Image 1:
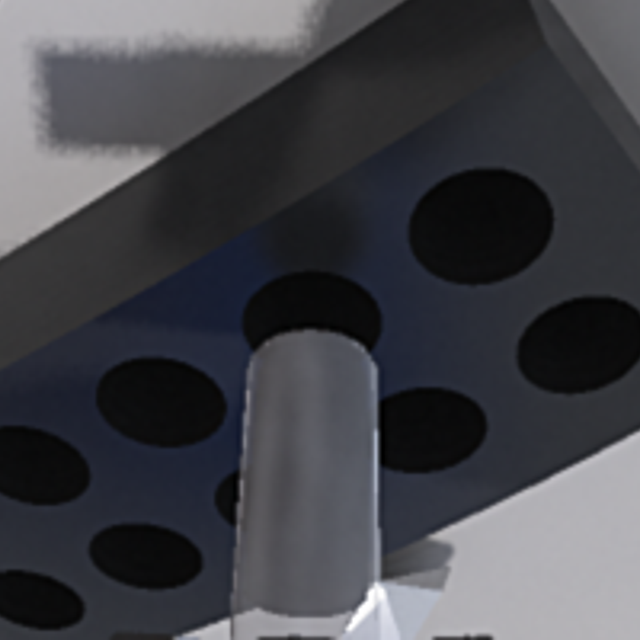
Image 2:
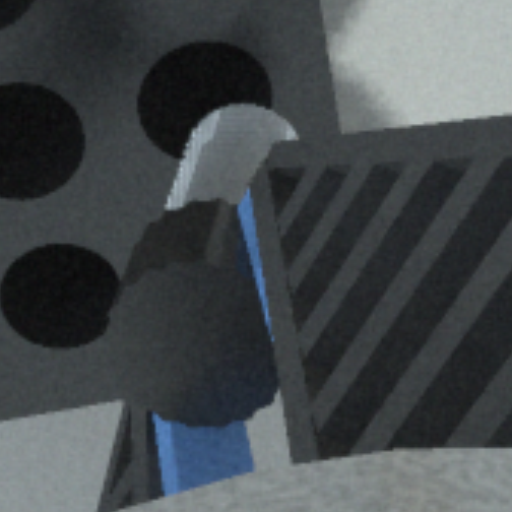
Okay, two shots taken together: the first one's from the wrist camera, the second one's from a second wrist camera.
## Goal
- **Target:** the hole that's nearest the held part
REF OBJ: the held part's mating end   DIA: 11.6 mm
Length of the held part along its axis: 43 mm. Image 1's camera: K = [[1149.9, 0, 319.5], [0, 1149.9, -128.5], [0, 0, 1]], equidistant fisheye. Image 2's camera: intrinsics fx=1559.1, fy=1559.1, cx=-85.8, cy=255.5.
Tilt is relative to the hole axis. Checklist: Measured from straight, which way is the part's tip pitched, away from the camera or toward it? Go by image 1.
The tip is pitched 12° toward the camera.
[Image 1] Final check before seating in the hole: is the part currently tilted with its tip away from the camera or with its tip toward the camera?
It is tilted with its tip 12° toward the camera.
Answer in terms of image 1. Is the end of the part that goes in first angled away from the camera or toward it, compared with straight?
toward
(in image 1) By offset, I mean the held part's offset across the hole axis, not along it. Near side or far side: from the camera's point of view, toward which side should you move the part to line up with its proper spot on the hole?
Far side
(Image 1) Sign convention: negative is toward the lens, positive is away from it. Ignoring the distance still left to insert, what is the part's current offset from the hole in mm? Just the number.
-3.6
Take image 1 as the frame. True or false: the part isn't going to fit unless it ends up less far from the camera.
False
